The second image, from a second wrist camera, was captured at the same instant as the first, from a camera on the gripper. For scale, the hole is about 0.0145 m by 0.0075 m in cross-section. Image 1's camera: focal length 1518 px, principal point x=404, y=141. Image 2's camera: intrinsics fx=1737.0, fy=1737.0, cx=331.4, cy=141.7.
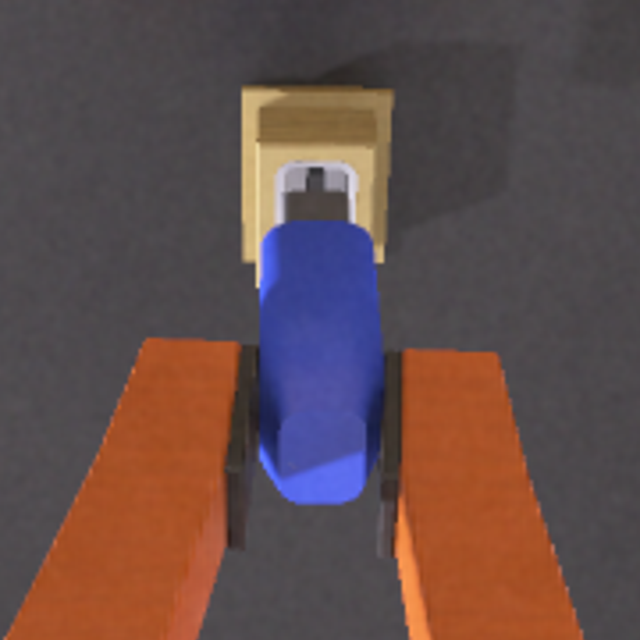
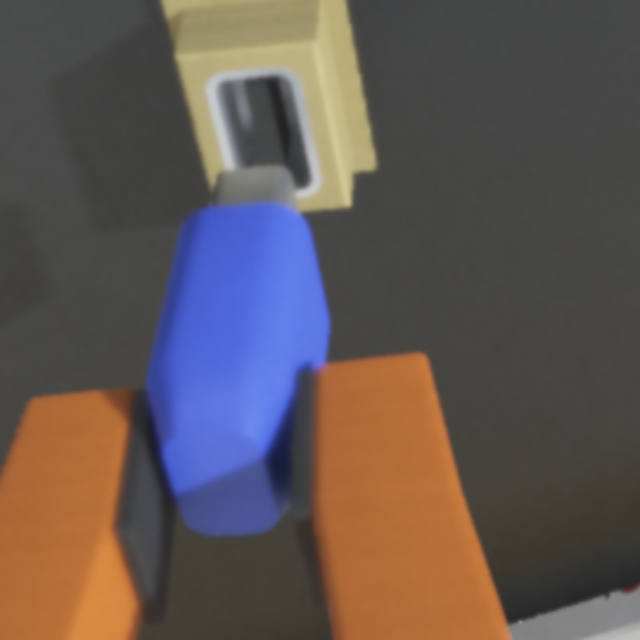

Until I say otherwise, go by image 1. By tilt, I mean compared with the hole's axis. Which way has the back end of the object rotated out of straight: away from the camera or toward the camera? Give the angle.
Away from the camera, 2°
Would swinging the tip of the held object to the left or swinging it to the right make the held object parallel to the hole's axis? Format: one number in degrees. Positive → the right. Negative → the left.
+1
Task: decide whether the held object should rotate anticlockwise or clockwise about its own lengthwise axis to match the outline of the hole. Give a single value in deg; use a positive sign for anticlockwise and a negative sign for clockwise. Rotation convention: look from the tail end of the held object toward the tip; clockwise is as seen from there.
0
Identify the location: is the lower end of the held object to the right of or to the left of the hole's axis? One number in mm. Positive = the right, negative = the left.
0
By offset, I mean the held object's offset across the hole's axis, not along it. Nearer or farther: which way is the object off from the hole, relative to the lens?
Nearer
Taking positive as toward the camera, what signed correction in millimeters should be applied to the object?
-4 mm
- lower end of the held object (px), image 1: x=315, y=241
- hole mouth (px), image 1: x=315, y=219
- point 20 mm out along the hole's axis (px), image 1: x=315, y=327
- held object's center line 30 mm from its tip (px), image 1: x=321, y=435
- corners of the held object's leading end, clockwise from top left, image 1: x=282, y=188, x=349, y=189, x=345, y=291, x=281, y=291
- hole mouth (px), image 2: x=264, y=136
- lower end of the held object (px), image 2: x=265, y=225
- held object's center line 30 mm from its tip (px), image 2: x=225, y=458
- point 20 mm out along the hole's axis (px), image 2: x=246, y=274
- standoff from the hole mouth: 9 mm
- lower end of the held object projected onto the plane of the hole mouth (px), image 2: x=272, y=163
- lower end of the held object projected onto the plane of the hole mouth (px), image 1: x=315, y=194
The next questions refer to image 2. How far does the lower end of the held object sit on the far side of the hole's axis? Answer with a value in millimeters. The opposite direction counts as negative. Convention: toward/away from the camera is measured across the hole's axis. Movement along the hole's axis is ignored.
+3
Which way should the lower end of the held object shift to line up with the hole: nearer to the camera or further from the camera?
nearer
